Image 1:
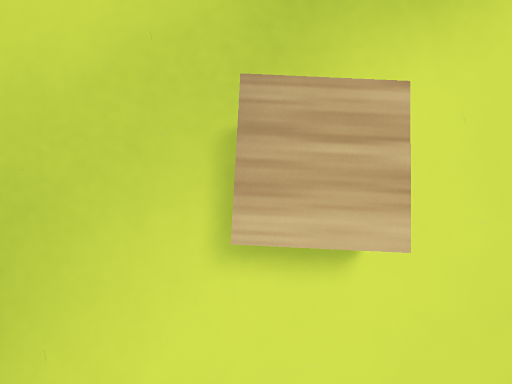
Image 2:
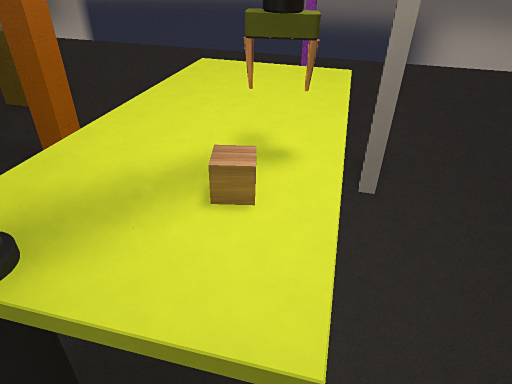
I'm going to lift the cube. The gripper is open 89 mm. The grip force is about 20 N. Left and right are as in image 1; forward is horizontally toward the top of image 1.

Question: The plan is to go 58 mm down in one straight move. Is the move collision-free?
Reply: Yes
